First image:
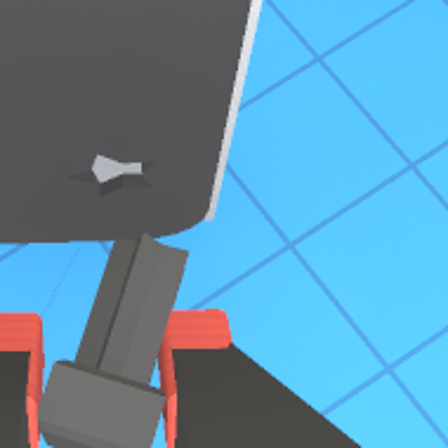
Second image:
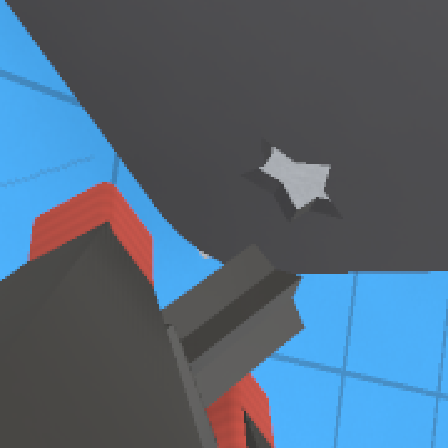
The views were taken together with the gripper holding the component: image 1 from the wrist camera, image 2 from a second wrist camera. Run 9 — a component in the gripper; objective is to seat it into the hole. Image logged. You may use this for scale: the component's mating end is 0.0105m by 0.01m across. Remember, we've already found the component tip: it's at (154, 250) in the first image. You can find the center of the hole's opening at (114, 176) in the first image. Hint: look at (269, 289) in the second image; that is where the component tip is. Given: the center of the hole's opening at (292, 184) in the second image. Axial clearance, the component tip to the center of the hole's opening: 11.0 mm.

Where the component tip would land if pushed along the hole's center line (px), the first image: (152, 174)

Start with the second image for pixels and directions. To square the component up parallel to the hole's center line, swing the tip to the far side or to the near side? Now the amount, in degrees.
11 deg to the near side

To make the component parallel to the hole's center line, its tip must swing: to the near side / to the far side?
Near side
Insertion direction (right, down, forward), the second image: [0.52, -0.72, 0.45]

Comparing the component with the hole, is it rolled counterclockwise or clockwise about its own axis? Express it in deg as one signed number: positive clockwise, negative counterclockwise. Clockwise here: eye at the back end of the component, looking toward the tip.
1

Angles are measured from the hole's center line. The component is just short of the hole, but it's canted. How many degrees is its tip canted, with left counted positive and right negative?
-15°

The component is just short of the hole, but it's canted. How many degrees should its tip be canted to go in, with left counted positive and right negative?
+15°
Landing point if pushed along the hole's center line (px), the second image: (315, 218)
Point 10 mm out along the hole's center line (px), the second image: (248, 249)
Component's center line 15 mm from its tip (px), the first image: (120, 356)

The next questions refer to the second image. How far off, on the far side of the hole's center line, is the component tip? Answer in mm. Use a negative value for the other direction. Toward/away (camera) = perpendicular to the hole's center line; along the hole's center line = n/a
3

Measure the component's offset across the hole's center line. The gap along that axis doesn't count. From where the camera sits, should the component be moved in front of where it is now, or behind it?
in front

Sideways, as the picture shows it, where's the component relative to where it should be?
Too far right

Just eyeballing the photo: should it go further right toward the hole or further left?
It should go further left.
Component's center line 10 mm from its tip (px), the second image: (210, 335)
